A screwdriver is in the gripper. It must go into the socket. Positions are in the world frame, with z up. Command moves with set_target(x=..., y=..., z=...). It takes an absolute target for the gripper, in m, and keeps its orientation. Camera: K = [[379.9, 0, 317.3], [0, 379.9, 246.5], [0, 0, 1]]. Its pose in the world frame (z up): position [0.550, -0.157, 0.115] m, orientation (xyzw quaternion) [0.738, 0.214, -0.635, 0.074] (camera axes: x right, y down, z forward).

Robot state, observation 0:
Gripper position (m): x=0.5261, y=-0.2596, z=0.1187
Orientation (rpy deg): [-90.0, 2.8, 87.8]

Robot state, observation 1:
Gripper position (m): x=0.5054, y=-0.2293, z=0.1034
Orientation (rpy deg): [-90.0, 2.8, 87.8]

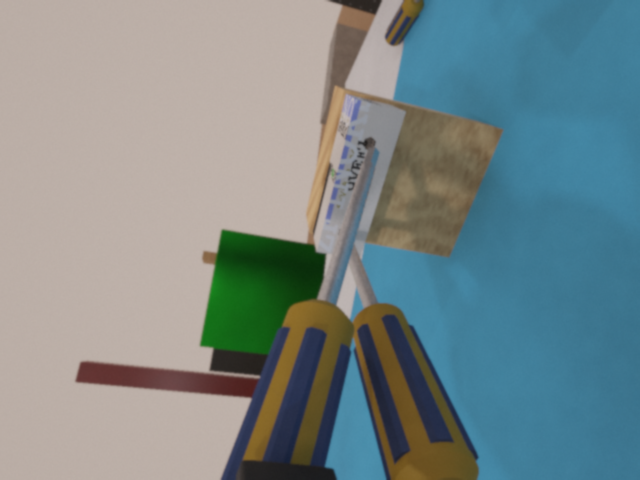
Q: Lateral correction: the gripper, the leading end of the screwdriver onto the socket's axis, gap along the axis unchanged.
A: set_target(x=0.5054, y=-0.2294, z=0.1003)
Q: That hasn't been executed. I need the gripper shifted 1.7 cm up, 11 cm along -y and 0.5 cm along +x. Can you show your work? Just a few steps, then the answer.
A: Now at x=0.5054, y=-0.2293, z=0.1034
Move by x=0.0050, y=-0.1100, z=0.0170
x: 0.5054 + 0.0050 = 0.5104
y: -0.2293 - 0.1100 = -0.3393
z: 0.1034 + 0.0170 = 0.1204
Answer: set_target(x=0.5104, y=-0.3393, z=0.1204)
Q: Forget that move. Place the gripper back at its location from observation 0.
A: set_target(x=0.5261, y=-0.2596, z=0.1187)
